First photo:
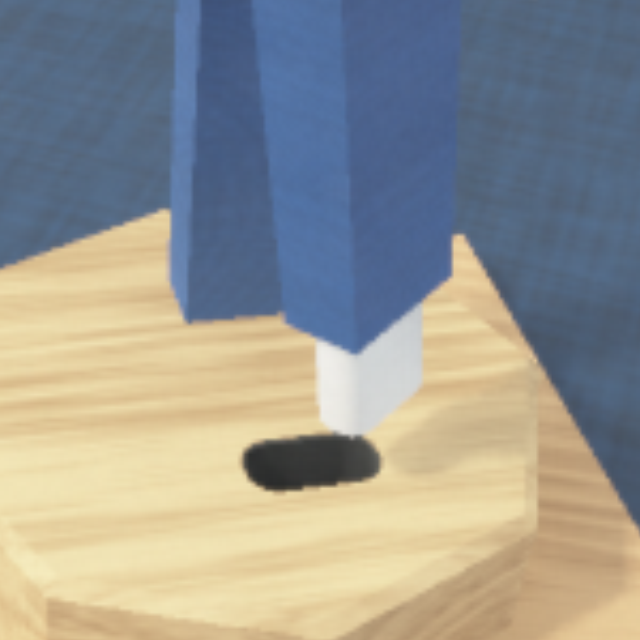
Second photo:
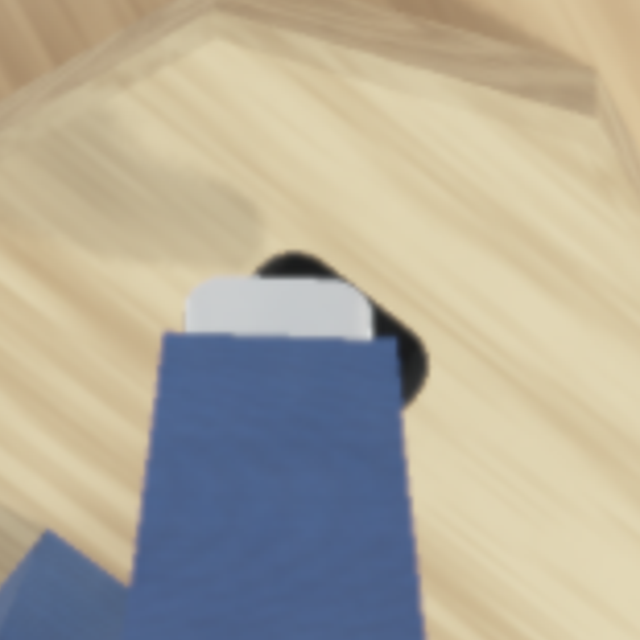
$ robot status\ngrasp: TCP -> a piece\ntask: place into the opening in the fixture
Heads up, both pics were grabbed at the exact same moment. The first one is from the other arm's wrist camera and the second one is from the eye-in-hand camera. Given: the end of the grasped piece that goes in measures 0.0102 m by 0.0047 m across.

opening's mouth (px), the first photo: (311, 461)
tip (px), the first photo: (372, 400)
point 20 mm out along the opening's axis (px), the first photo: (339, 265)
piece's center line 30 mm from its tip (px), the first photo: (361, 63)
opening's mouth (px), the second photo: (333, 337)
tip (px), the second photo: (277, 316)
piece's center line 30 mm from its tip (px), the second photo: (273, 575)
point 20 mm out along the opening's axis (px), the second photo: (307, 450)
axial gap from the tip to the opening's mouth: 6.8 mm
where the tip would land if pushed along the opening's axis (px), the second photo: (286, 281)
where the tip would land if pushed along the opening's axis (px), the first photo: (361, 462)
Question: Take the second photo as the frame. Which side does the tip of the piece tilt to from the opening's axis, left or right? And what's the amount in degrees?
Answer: left, 6 degrees
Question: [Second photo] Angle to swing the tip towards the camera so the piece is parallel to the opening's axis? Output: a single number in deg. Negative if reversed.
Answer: -6
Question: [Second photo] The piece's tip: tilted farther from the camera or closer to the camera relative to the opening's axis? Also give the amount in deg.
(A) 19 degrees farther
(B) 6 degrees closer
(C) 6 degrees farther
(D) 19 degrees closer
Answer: B
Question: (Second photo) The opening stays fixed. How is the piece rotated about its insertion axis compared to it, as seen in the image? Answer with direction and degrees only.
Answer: counterclockwise 35 degrees
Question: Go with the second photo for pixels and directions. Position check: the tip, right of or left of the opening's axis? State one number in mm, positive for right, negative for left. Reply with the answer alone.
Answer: -3.4
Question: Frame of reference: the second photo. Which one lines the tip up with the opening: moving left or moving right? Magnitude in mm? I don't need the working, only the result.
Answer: right, 3.4 mm
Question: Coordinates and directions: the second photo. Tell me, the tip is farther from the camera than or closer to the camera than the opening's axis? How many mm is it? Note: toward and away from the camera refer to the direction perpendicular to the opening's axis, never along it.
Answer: closer, 2.5 mm
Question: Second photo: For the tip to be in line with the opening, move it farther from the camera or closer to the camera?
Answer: farther
